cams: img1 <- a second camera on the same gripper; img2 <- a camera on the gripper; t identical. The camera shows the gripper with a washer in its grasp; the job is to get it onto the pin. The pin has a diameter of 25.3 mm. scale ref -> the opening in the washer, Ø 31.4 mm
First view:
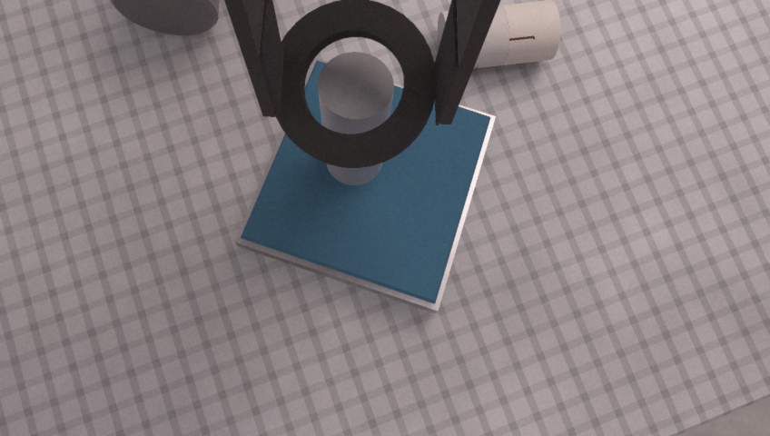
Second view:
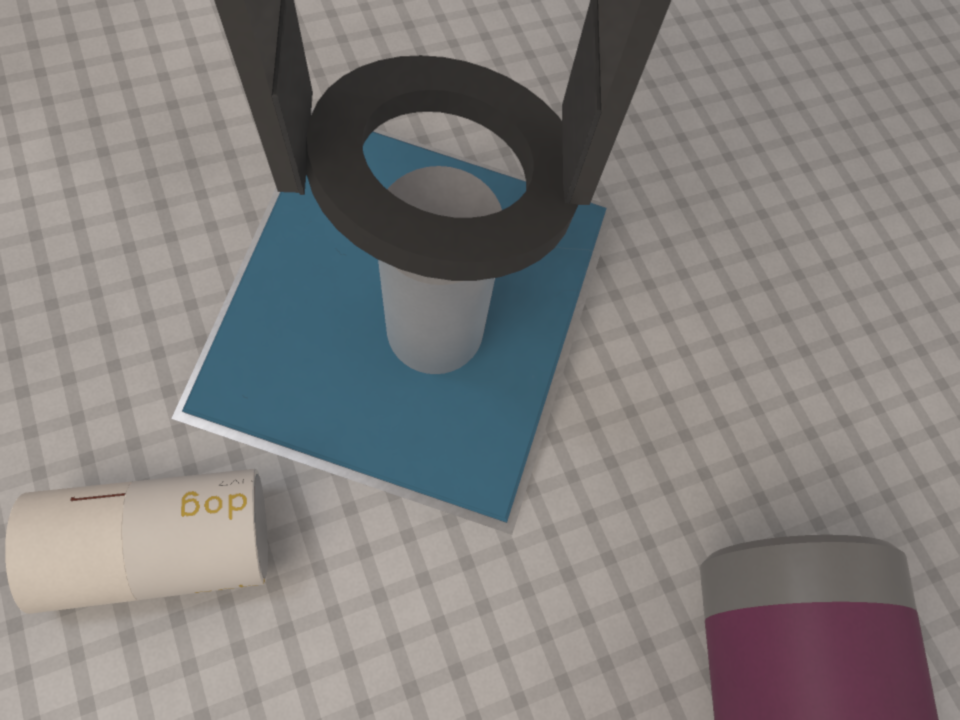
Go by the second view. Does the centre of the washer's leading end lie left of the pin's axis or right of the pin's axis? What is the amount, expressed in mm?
0.3 mm right

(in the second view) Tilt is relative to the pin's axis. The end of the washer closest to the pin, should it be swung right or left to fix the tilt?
It should be swung right.

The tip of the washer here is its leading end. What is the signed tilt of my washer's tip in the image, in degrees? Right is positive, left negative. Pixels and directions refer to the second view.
-8°

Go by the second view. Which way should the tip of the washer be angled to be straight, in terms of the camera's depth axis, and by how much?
Away from the camera, 16°

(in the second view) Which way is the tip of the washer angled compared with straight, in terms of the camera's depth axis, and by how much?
Toward the camera, 16°

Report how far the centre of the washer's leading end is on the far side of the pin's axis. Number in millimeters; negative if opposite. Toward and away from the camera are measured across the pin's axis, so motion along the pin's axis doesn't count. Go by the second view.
+6.3

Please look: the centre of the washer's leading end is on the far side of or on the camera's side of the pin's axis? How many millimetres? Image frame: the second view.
6.3 mm to the far side
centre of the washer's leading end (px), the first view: (354, 87)
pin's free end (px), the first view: (356, 84)
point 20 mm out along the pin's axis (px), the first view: (356, 48)
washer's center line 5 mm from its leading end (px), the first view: (351, 82)
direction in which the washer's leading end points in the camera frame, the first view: [0.09, 0.03, 1.00]
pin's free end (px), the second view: (439, 224)
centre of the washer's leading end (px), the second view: (444, 172)
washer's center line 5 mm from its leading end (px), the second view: (449, 152)
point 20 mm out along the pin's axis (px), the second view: (442, 173)
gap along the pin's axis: 9.1 mm
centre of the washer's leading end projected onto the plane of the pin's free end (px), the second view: (443, 195)
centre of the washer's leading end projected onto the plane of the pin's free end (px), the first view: (354, 101)

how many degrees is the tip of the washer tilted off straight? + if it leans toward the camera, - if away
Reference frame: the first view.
-15°

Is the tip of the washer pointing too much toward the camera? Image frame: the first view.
No

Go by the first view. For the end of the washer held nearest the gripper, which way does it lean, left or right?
left

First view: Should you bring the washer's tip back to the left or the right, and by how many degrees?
The left, 9°
